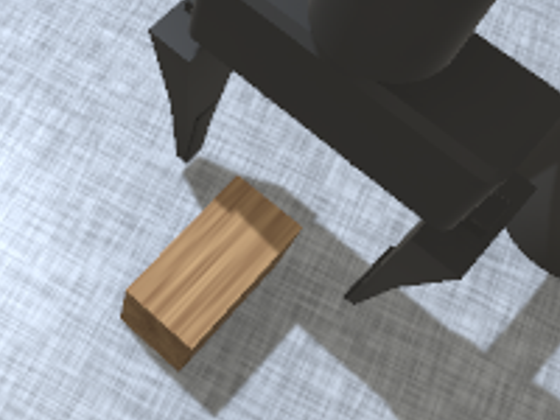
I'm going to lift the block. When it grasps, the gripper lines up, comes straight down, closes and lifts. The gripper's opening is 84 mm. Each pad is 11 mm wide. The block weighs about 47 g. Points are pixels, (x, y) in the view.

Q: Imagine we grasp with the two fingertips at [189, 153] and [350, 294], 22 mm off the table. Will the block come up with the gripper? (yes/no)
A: yes
